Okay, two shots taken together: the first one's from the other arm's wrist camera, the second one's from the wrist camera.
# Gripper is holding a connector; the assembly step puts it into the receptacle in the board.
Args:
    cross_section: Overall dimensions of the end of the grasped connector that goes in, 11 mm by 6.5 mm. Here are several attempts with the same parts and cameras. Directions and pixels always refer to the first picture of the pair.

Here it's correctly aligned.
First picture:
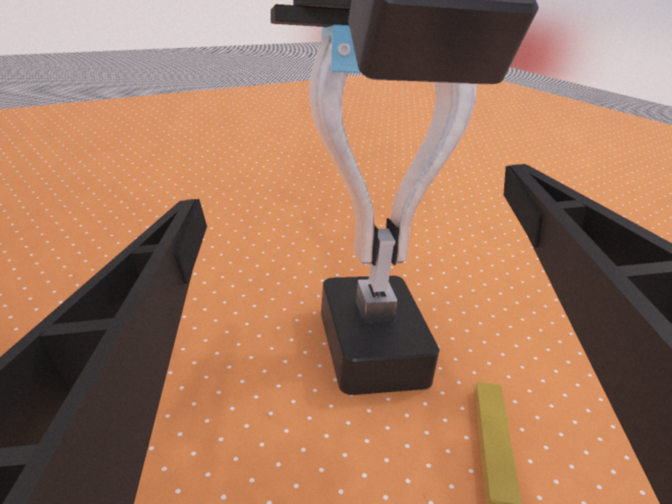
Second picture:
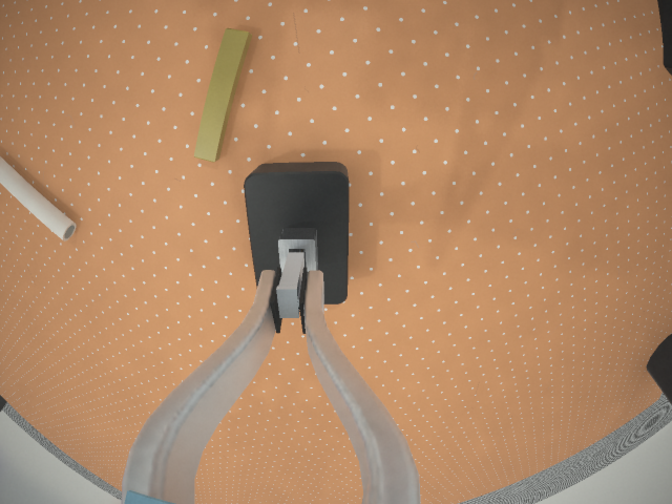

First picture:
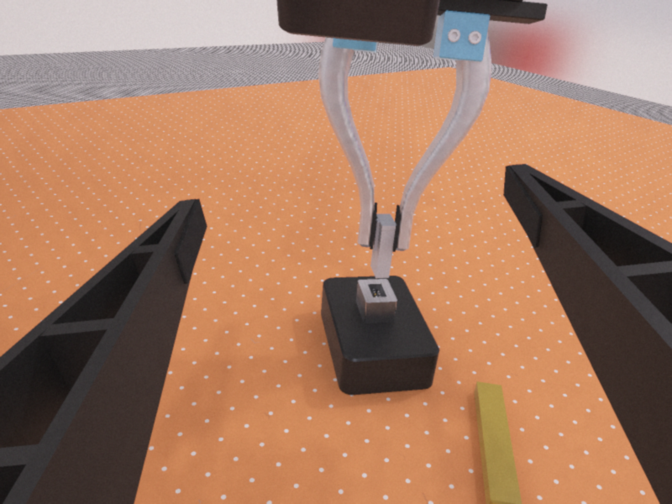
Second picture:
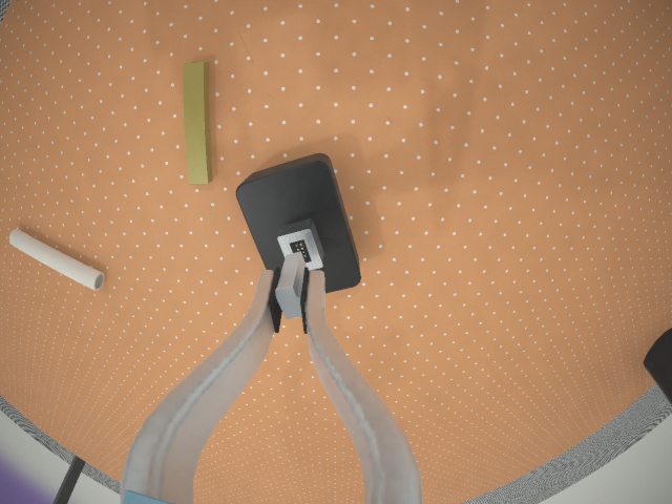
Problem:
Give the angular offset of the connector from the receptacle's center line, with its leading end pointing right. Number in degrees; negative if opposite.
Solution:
0
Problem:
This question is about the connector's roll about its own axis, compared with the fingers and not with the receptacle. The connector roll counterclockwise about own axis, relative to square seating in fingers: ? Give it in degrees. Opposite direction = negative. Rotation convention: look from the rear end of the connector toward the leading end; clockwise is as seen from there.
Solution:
16
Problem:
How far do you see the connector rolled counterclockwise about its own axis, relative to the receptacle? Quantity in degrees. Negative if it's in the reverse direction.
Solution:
0
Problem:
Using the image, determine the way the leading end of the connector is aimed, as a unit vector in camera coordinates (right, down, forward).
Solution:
[-0.08, 0.87, 0.49]

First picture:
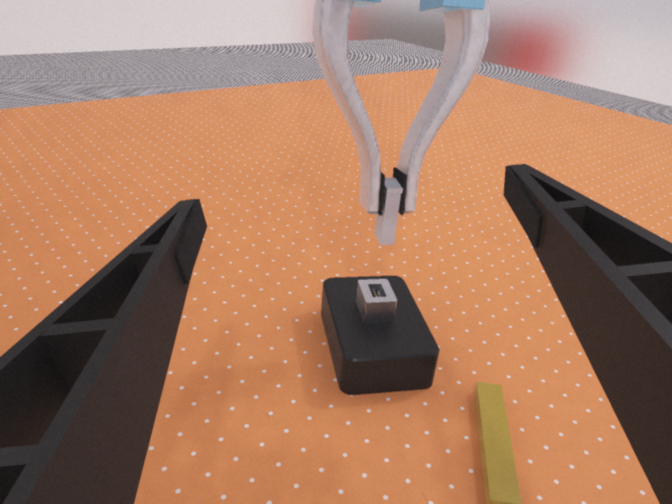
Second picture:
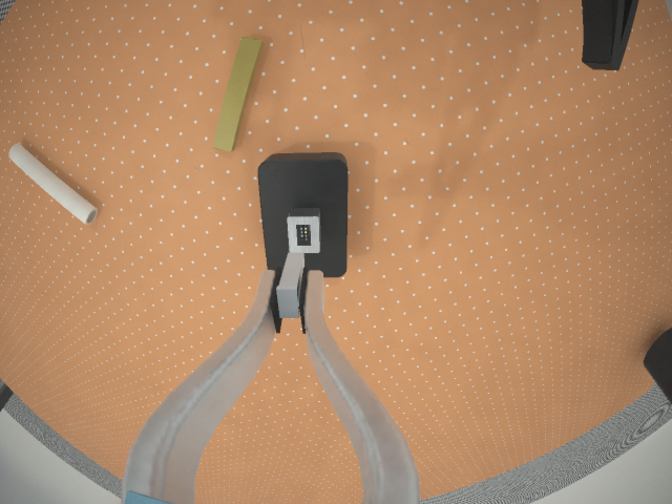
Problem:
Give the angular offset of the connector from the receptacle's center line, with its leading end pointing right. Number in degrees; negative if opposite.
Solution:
0
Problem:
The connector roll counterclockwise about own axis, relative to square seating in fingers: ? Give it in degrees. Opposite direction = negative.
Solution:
0
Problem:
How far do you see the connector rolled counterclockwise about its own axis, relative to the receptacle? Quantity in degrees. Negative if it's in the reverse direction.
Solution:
0
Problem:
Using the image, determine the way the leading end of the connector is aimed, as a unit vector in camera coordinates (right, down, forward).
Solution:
[-0.08, 0.87, 0.49]

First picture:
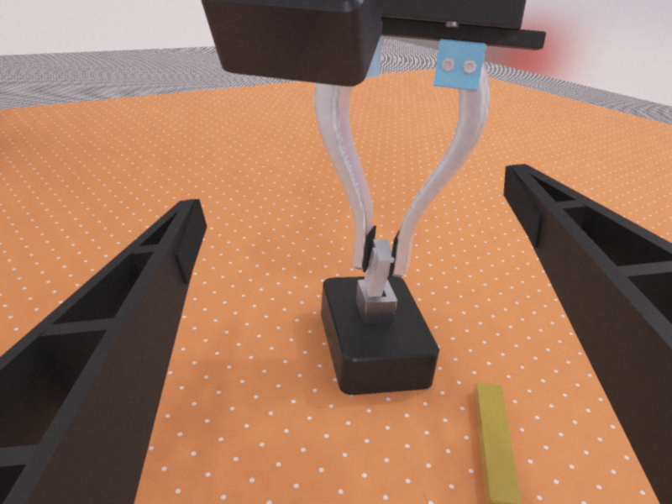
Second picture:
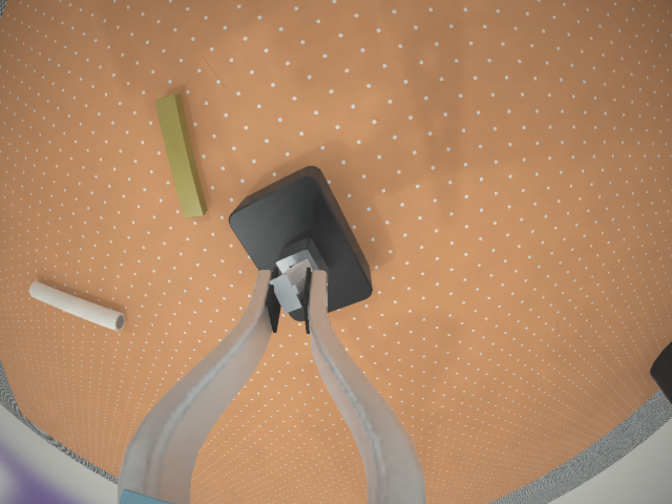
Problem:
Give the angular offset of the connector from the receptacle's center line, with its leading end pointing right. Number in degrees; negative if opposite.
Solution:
-6
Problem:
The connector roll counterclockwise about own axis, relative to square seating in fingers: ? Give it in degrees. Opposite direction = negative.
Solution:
25
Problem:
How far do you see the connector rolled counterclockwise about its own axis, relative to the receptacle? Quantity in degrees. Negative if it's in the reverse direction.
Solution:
1
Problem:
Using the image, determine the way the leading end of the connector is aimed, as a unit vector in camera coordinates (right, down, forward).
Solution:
[-0.14, 0.67, 0.73]

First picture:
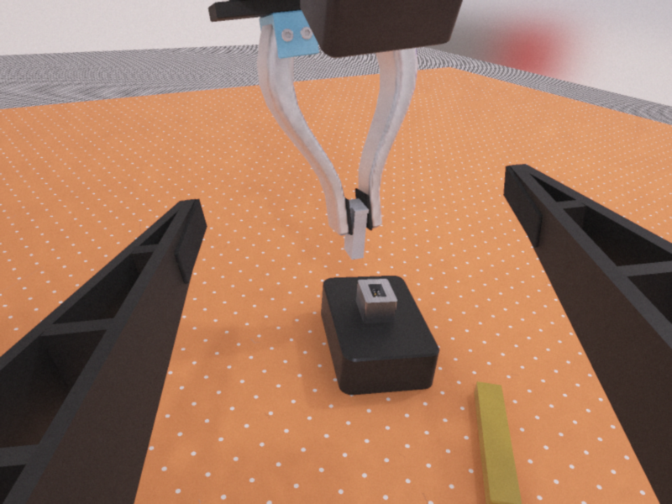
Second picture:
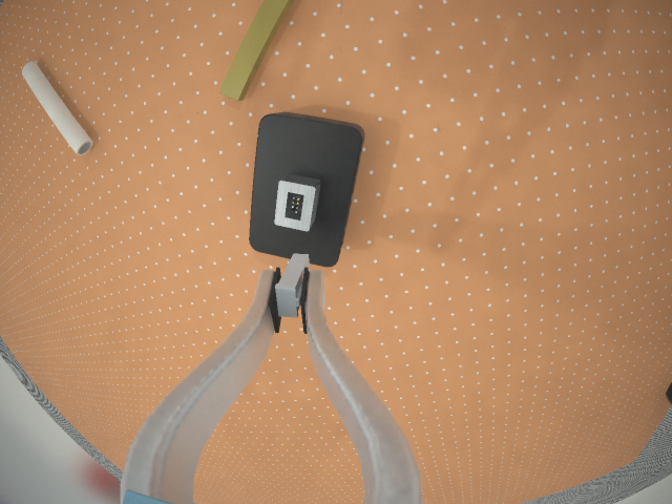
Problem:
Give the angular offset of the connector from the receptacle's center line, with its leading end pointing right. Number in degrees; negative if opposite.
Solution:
1
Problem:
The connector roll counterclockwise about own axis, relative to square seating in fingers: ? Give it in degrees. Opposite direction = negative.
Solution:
0
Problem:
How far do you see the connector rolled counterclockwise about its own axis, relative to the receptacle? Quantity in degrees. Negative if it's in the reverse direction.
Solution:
10
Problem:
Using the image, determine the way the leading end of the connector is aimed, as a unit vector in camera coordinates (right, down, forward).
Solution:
[-0.05, 0.85, 0.53]
